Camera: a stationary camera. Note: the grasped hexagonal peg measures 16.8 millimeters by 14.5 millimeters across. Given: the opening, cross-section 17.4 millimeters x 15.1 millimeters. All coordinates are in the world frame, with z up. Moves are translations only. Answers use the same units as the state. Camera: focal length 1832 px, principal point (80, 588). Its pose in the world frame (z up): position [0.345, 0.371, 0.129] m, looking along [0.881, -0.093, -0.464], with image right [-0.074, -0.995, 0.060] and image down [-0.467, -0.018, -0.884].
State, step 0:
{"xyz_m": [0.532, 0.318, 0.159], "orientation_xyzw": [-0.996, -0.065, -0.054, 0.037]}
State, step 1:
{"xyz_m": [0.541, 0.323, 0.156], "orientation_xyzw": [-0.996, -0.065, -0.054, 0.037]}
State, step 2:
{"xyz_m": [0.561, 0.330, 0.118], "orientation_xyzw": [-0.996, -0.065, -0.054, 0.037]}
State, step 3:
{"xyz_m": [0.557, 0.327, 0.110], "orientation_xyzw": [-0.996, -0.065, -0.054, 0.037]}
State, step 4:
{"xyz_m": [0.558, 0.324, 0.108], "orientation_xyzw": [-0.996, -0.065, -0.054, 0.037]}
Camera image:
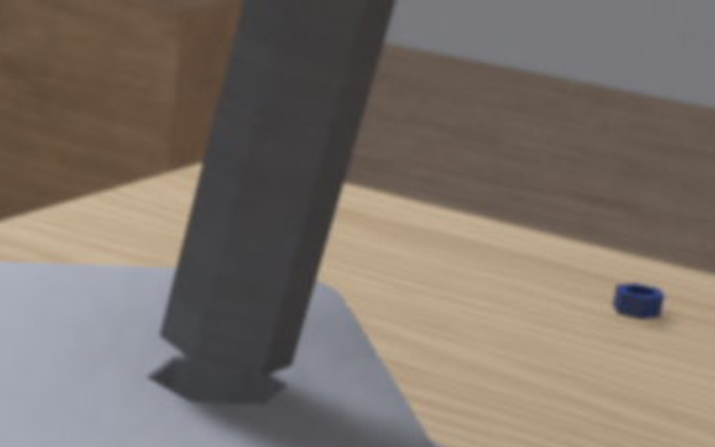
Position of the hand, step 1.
[0.541, 0.323, 0.156]
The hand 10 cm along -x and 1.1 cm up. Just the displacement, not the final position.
[-0.100, 0.000, 0.011]
